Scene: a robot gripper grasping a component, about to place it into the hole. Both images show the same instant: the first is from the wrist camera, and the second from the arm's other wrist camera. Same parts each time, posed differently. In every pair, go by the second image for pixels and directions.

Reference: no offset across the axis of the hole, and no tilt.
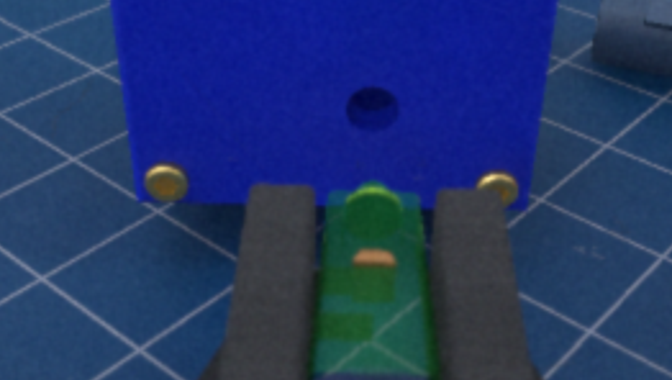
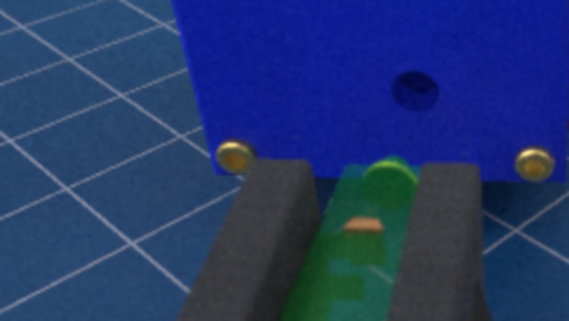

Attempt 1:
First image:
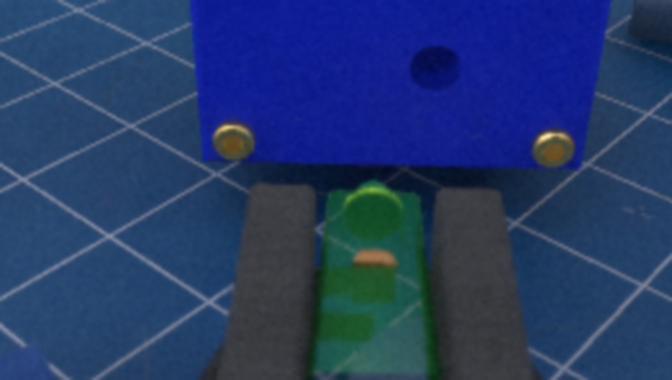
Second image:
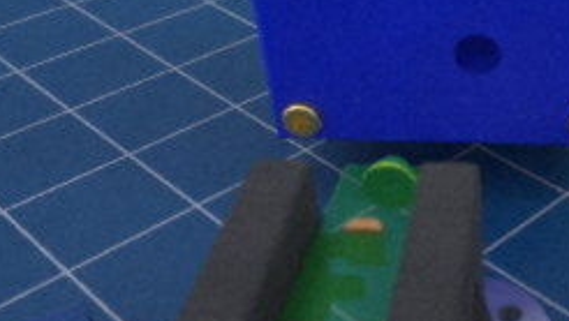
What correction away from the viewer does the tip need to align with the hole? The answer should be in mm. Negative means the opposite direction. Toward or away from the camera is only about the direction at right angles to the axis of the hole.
-5
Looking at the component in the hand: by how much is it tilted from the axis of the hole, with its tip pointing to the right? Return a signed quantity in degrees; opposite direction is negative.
0
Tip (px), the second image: [395, 167]
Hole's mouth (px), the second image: [477, 54]
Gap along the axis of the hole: 29 mm

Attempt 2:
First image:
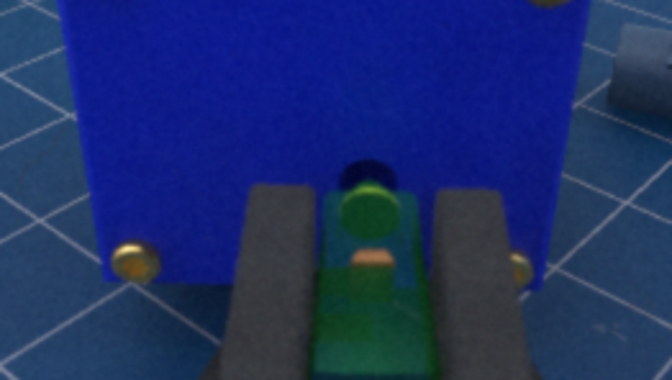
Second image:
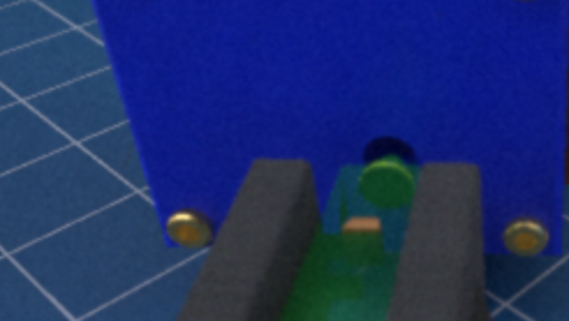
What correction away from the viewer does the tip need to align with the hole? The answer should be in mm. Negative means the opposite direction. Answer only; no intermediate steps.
-1
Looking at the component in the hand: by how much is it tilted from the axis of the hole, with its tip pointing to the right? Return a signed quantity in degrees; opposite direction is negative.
-1
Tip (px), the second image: [391, 167]
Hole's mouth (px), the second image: [390, 158]
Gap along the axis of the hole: 0 mm

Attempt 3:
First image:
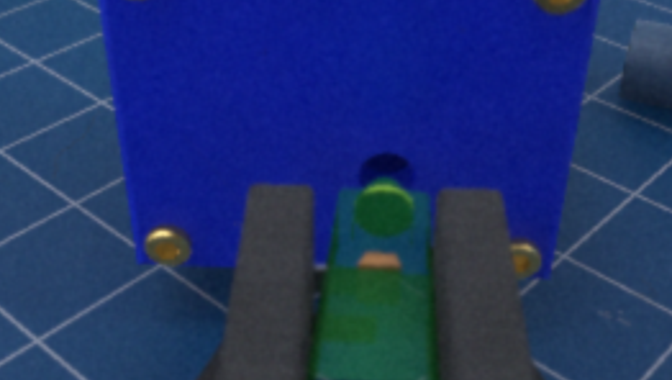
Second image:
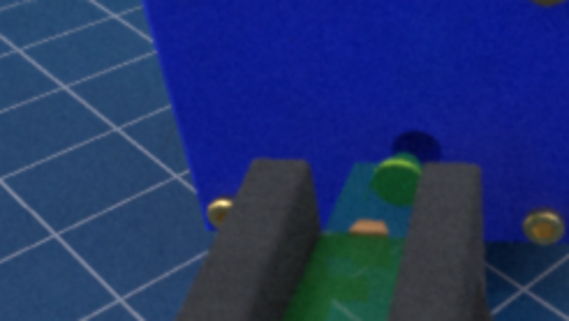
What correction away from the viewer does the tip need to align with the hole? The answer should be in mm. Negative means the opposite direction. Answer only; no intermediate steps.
+3
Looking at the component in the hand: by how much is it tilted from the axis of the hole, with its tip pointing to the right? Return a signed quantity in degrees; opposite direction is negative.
+1
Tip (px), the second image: [405, 163]
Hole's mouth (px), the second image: [417, 151]
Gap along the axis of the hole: 7 mm
